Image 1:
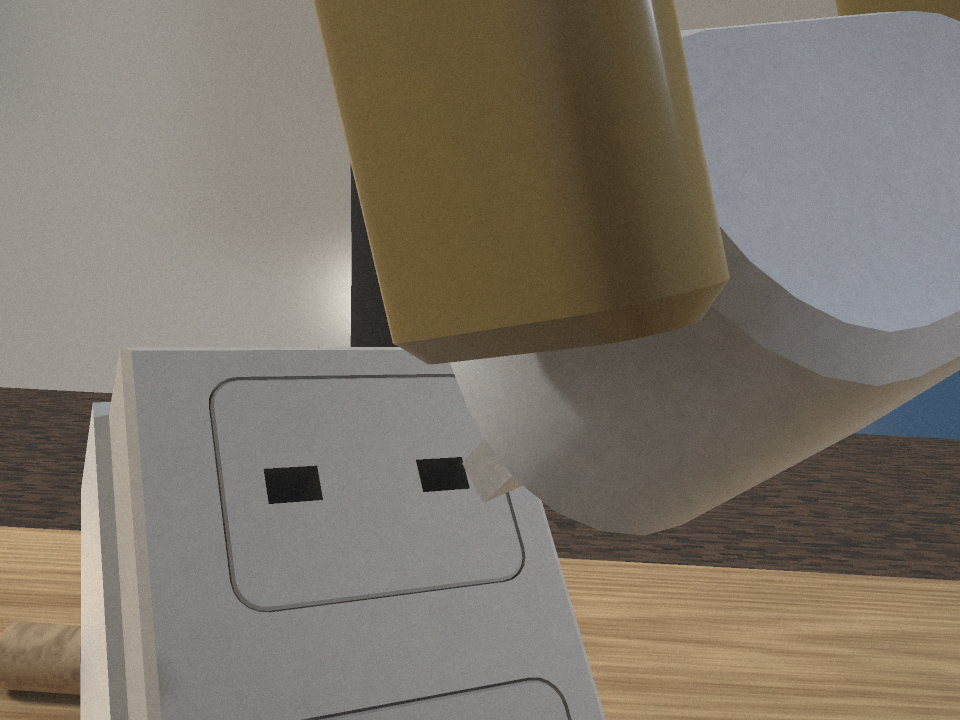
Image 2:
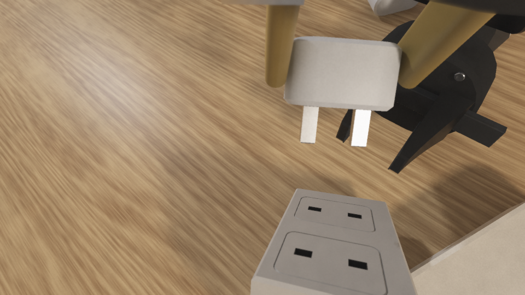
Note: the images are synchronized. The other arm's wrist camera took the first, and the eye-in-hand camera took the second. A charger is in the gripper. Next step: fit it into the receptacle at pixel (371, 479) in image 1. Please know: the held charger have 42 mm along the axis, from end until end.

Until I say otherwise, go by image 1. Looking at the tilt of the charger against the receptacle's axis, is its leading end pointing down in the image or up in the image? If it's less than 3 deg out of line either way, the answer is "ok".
ok

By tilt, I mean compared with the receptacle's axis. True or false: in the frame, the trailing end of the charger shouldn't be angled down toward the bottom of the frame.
True

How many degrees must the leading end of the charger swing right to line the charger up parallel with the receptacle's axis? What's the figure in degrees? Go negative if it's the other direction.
0

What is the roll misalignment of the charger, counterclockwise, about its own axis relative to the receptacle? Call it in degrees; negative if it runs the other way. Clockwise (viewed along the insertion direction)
17

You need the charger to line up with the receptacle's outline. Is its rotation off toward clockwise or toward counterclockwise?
It's off toward counterclockwise.

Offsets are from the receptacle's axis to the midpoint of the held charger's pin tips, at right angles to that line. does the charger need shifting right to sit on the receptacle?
no

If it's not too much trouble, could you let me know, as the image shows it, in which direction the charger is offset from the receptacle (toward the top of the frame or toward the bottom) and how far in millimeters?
Toward the bottom of the frame, 14 mm

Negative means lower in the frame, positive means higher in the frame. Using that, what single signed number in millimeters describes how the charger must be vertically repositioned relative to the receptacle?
+14 mm

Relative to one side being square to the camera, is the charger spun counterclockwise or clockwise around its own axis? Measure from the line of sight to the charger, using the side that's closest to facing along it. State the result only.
Clockwise
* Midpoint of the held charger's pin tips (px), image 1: [586, 436]
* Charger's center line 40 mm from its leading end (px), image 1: [896, 163]
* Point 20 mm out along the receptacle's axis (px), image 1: [419, 410]
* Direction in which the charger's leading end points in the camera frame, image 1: [-0.38, 0.49, 0.78]
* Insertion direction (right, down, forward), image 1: [-0.38, 0.51, 0.77]
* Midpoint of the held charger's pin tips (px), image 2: [331, 144]
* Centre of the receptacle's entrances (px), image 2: [329, 258]
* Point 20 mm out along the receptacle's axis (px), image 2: [335, 213]
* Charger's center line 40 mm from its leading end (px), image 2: [343, 48]
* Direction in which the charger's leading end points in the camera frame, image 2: [-0.07, 0.98, 0.20]
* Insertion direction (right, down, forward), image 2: [-0.06, 0.97, 0.22]
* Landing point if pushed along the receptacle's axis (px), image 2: [321, 237]
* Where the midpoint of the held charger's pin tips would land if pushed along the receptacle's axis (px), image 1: [428, 587]
